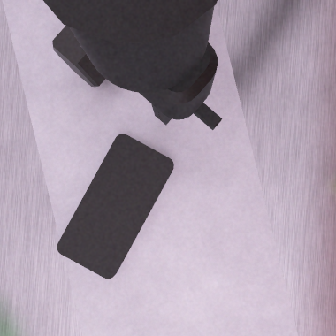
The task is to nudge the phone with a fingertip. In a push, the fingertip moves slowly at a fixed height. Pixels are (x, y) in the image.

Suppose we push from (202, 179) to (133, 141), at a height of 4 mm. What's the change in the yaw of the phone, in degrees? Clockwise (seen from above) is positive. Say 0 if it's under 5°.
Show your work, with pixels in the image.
In the image, it goes mostly left.
The center of mass is at (116, 206).
The push's line passes above the center of mass.
Pushing left, above the center of mass, turns it counterclockwise.
Answer: -29
